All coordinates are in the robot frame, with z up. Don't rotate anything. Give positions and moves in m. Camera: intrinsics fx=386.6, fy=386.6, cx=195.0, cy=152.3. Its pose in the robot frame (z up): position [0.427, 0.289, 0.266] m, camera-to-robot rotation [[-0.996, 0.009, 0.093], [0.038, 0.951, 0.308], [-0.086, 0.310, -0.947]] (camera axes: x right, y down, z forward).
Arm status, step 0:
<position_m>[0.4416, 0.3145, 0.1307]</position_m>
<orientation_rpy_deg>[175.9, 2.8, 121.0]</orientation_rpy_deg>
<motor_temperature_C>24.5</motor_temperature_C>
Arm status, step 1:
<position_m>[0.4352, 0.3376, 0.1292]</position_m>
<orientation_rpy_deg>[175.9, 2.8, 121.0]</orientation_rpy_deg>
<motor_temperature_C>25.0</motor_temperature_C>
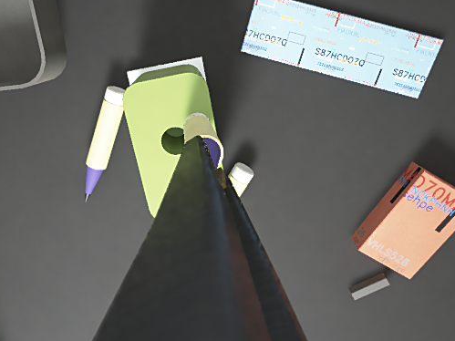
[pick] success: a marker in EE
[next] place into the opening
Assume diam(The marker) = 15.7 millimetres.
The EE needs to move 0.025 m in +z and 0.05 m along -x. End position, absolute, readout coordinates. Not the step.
[0.3852, 0.3376, 0.1542]
